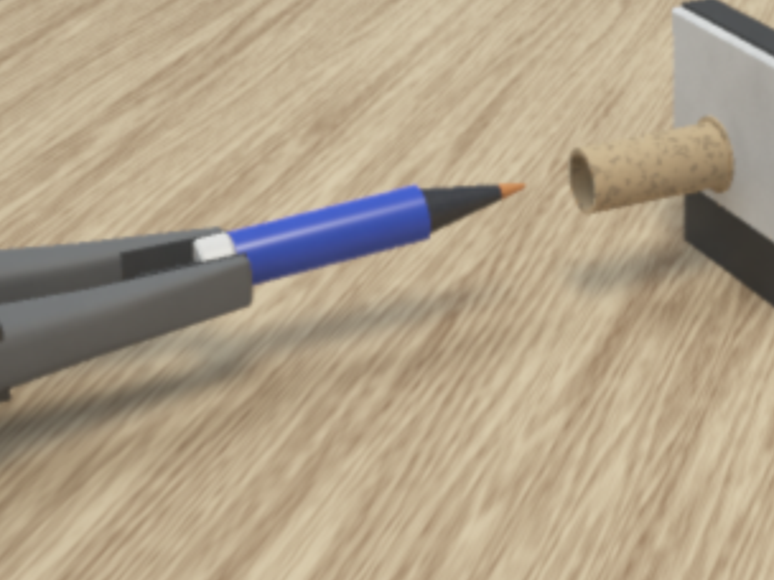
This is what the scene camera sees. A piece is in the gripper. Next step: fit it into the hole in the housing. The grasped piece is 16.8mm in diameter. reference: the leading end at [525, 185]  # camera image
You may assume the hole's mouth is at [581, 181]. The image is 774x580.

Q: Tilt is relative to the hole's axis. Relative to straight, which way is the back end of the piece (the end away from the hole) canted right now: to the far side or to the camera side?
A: Far side

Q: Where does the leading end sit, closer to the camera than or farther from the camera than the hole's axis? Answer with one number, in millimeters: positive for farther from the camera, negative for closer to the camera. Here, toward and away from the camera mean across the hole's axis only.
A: 5.2

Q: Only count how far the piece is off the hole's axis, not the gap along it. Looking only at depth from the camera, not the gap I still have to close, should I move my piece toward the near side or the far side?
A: Toward the near side.

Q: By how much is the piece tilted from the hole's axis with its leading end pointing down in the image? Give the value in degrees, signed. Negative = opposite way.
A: -3

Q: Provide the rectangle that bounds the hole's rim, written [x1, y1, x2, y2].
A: [569, 153, 594, 209]

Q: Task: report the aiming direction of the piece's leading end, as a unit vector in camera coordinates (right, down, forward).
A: [0.91, -0.21, 0.37]

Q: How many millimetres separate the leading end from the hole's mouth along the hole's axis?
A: 16.2 mm

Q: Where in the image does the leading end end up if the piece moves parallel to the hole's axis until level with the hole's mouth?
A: [573, 175]
